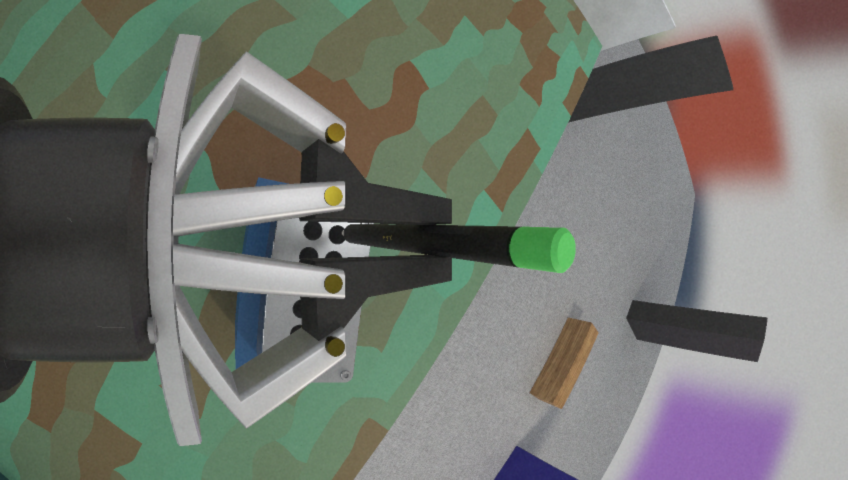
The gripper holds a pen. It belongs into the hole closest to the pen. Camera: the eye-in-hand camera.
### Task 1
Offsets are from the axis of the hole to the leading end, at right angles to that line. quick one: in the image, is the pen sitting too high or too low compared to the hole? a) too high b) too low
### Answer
a

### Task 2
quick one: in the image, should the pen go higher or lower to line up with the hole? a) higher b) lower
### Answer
b

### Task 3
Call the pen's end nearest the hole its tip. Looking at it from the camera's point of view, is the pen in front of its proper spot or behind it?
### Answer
front

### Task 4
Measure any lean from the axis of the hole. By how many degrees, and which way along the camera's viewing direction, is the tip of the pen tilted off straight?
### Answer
2.4° toward the camera

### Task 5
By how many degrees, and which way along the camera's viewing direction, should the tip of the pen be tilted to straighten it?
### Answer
2.4° away from the camera
